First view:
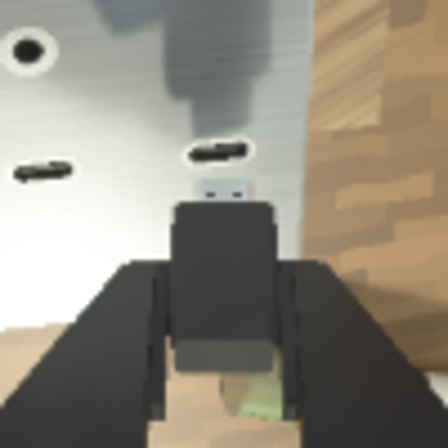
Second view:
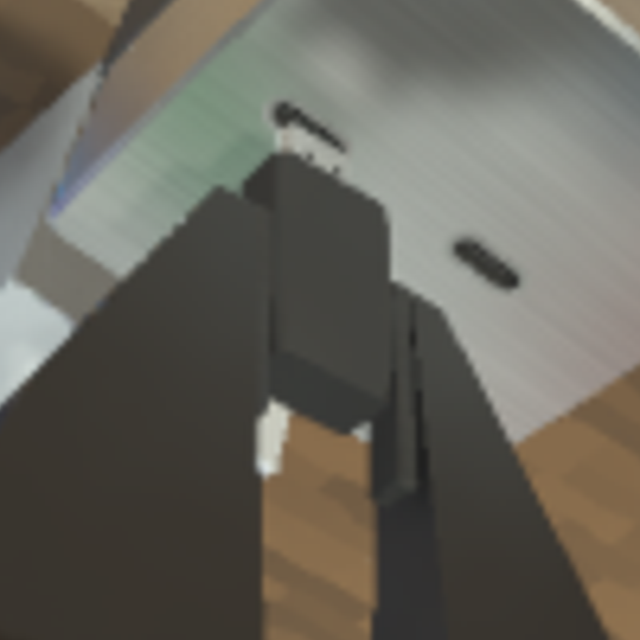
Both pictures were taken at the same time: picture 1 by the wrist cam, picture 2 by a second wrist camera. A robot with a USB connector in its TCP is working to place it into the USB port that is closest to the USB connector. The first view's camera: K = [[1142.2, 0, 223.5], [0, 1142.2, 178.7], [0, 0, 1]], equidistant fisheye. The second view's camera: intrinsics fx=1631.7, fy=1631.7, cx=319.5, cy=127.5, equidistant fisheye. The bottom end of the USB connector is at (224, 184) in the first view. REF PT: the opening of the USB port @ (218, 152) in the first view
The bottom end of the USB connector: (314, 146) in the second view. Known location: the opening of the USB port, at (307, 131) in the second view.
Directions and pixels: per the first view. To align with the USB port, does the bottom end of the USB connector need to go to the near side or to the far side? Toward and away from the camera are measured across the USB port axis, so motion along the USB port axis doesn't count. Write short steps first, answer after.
The first view: leading end at (224, 184), USB port at (218, 152)
The second view: leading end at (314, 146), USB port at (307, 131)
Let g be the gap along the axis, d the offset away from the first view's camera, and s the offset to the right in the first view
s ≈ -0.5 mm
In the first view it looks 4.6 mm out along the axis: 0.64 g + 0.77 d = 4.6
In the second view it looks 1.3 mm out along the axis: 0.63 g - 0.75 d - 0.22 s = 1.3
Solving: g = 4.5 mm, d = 2.2 mm
Answer: near side
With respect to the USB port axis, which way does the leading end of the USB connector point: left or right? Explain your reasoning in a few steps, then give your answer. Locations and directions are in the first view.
Leading end at (224, 184)
30 mm back along its center line: (224, 349)
If it were straight, that would be at (264, 340)
The difference has a component of 41.7 px left
At about 8.13 px/mm, that's 41.7 / 8.13 = 5.1 mm
Its tail end leans asin(5.1 / 30) = 10° that way, so its leading end points right
Answer: right
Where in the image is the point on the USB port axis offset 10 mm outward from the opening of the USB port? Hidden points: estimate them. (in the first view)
(230, 197)
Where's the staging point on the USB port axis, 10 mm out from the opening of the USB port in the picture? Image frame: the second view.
(291, 194)
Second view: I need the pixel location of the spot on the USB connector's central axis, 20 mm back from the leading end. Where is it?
(314, 296)
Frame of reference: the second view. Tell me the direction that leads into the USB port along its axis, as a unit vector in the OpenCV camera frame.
[0.15, -0.61, 0.78]
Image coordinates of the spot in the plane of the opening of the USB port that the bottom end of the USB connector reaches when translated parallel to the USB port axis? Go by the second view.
(321, 119)
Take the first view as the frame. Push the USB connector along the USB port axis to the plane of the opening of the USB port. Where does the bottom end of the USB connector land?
(218, 164)
